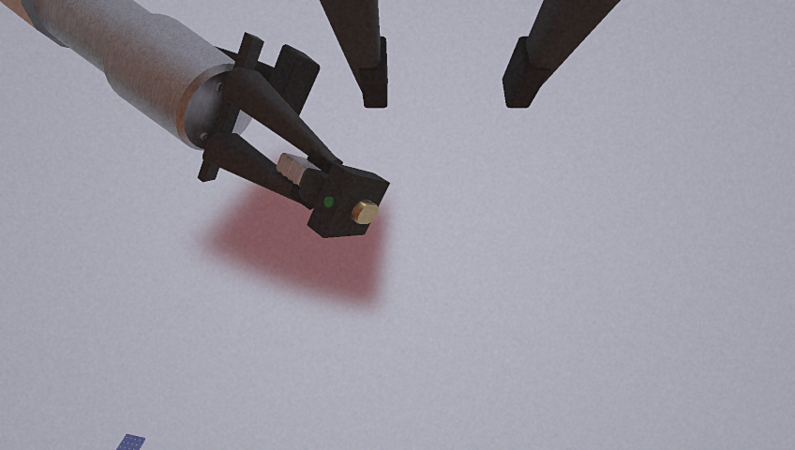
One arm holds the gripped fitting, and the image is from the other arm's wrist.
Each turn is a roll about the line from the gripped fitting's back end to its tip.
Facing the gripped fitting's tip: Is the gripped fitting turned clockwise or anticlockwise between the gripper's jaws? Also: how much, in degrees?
Clockwise, 5.5°
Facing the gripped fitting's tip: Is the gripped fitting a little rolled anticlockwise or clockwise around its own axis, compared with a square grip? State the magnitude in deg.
Clockwise, 5.5°
